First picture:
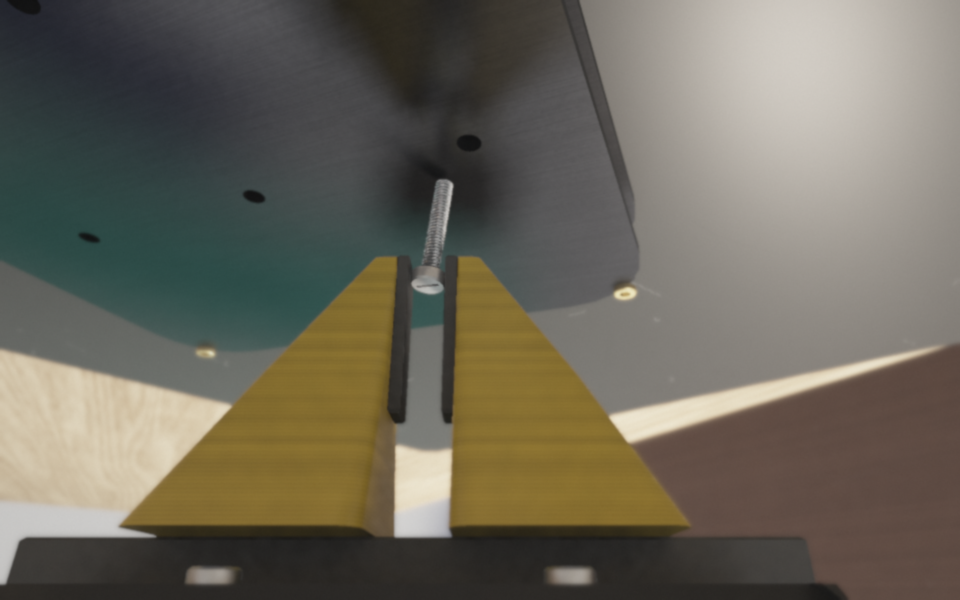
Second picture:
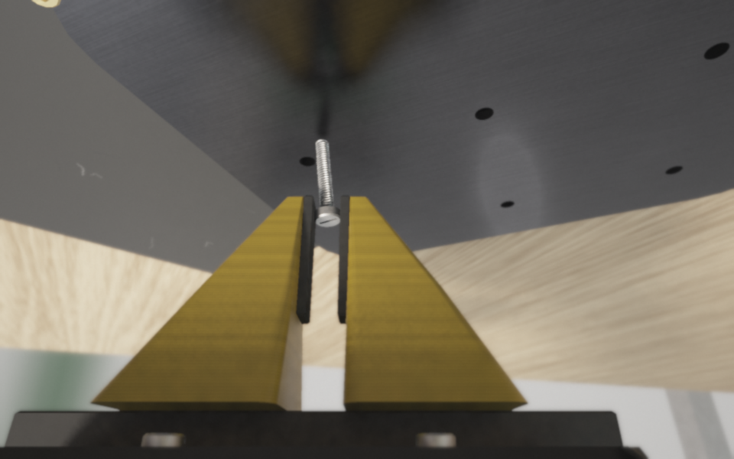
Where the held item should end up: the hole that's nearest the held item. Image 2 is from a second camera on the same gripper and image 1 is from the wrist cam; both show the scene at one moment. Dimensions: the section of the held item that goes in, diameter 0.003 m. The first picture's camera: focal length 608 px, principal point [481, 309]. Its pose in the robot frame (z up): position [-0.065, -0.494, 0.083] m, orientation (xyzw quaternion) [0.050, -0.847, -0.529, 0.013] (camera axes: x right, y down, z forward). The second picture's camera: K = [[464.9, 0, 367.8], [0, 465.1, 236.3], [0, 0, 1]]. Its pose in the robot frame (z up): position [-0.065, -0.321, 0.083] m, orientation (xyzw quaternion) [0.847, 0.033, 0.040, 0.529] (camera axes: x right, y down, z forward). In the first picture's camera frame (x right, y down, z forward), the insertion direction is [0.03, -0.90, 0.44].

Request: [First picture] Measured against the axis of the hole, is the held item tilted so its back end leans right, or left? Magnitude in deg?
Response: 4° left

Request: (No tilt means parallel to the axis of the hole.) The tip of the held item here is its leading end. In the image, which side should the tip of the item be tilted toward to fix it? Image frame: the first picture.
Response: Left

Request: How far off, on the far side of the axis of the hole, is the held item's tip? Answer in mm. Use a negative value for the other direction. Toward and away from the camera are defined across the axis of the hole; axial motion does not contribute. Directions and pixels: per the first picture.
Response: 9.3

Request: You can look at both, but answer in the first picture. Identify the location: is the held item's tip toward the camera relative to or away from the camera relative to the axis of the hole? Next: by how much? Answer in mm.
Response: 9.3 mm away
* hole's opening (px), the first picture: [469, 143]
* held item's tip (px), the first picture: [444, 184]
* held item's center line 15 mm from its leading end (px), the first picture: [432, 257]
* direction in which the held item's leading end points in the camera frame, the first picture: [0.11, -0.89, 0.44]
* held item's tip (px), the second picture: [322, 143]
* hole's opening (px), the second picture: [307, 161]
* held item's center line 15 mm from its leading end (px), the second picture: [326, 199]
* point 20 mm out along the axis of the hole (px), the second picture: [305, 233]
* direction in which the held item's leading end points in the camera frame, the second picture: [-0.11, -0.90, 0.43]
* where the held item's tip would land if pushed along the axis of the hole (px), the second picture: [322, 138]
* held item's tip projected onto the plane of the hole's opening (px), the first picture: [444, 177]
